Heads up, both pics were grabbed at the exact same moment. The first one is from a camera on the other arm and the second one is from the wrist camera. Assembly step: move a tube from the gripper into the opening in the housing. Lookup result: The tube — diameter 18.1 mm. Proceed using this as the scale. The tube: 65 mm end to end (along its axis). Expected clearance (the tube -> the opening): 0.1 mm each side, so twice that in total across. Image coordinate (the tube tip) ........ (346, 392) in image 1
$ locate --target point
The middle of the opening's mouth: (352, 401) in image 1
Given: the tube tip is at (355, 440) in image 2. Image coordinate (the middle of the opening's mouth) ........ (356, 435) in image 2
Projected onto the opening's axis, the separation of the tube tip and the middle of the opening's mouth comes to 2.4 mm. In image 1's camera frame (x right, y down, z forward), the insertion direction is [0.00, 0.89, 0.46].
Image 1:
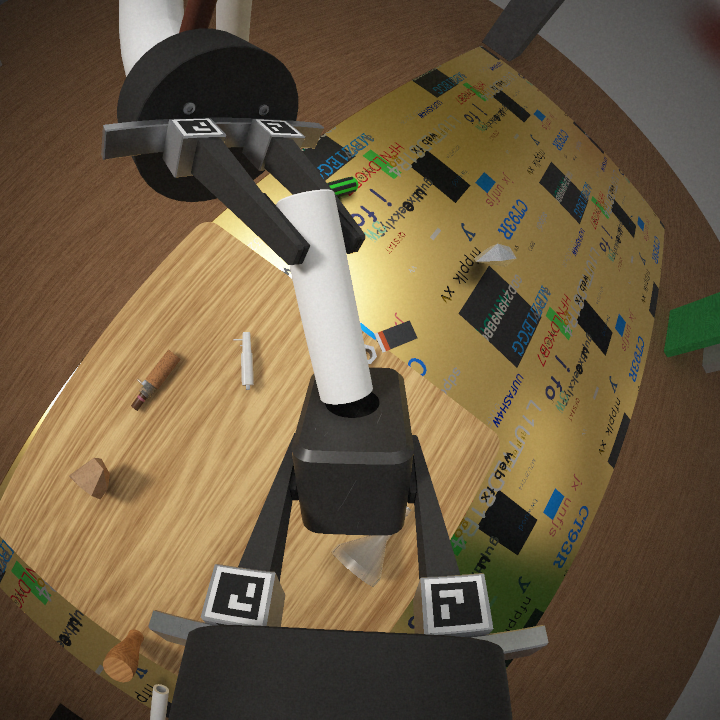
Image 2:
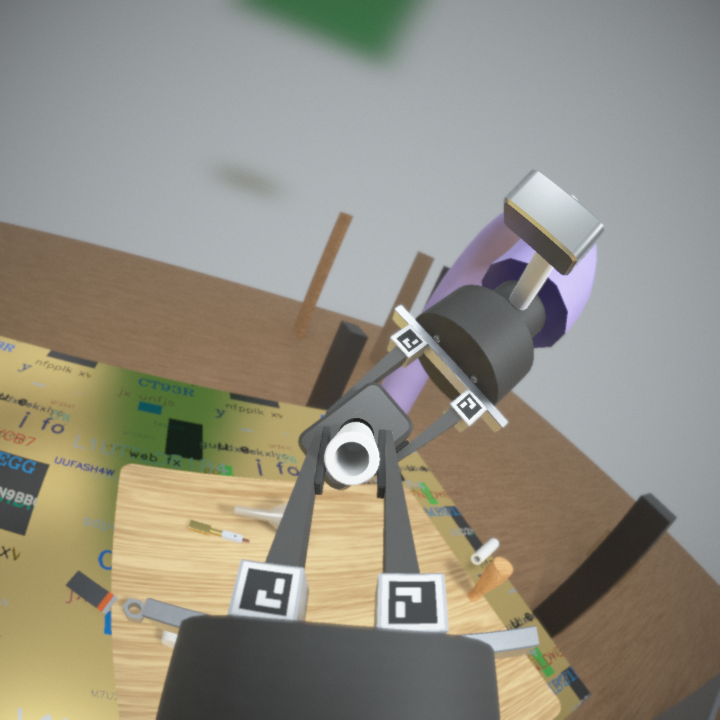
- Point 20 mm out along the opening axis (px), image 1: (351, 347)
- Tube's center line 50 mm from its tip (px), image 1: (314, 243)
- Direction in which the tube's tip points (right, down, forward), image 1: [0.19, 0.94, 0.29]
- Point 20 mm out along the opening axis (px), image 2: (355, 427)
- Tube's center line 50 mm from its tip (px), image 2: (352, 453)
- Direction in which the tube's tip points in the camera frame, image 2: [0.01, 0.12, 0.99]
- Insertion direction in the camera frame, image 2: [0.00, 0.37, 0.93]
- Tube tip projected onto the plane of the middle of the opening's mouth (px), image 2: (355, 440)
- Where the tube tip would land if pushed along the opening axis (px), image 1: (346, 398)

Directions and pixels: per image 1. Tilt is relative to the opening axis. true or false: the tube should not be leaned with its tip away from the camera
false

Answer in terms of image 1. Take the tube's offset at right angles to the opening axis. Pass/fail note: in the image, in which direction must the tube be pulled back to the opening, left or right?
Right

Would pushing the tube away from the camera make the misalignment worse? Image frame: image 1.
Yes

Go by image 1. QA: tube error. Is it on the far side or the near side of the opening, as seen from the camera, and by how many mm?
Far side, 2.1 mm

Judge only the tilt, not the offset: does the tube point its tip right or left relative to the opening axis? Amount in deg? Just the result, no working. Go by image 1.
Right, 11 degrees

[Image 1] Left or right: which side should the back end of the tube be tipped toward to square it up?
Right

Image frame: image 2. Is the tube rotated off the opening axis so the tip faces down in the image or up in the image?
Up

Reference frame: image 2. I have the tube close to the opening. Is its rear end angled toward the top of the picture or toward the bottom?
Bottom
